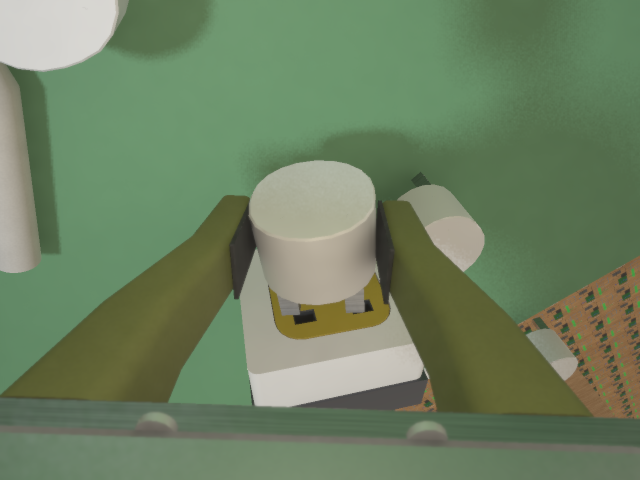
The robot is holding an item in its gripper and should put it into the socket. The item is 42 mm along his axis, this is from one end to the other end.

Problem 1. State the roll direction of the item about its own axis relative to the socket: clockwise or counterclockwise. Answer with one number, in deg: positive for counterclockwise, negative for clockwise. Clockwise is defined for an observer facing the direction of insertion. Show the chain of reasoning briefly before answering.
Across its leading end, its midline runs from [285, 291] to [363, 288]
Matched to the socket, that would run from [285, 298] to [361, 281]
So it's rolled about 14° clockwise
=> -14

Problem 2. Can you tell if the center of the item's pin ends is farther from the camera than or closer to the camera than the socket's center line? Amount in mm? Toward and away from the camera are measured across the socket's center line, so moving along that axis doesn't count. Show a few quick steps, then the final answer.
Leading end at [323, 289], socket at [327, 293]
Gap along the axis ≈ 10.5 mm
Pushed straight in, it lands at [323, 308]
Its miss has a component of 15.4 px closer to the camera
Scale that way ≈ 1.96 px/mm
Offset = 15.4 / 1.96 = 7.9 mm
=> closer, 7.9 mm

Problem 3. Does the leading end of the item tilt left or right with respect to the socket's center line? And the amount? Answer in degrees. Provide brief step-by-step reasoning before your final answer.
Leading end at [323, 289]
30 mm back along its center line: [315, 225]
If it were straight, that would be at [324, 224]
The difference has a component of 8.6 px left
At about 3.16 px/mm, that's 8.6 / 3.16 = 2.7 mm
Its rear end leans asin(2.7 / 30) = 5° that way, so its leading end points right
=> right, 5°
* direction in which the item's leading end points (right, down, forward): [0.08, 0.76, 0.65]
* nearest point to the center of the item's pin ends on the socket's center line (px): [327, 274]
